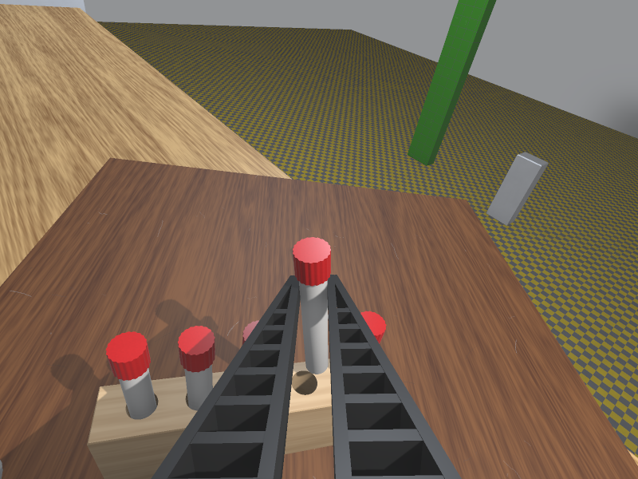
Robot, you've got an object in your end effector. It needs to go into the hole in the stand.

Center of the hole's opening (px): (304, 382)
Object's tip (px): (316, 365)
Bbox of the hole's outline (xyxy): [291, 370, 317, 395]
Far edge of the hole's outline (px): (307, 371)
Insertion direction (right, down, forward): [-0.16, 0.77, 0.61]
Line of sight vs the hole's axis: 31.2 degrees
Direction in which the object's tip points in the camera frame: [0.02, 0.75, 0.66]
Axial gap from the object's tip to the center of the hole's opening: 9.1 mm
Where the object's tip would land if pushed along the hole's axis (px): (314, 375)
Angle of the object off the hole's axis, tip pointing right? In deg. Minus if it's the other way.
+9.5
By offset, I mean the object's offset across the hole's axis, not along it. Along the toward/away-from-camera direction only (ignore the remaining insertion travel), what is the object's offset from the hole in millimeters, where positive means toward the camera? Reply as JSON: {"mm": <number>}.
{"mm": -5.4}
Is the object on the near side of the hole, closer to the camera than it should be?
No
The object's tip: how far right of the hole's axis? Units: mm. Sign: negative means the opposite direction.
+3.8
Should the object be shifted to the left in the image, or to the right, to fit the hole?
It should be shifted to the left.
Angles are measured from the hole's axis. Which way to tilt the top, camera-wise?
Away from the camera.
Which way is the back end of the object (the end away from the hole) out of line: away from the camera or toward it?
Toward it
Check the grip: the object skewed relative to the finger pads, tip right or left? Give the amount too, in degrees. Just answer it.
0.0 degrees
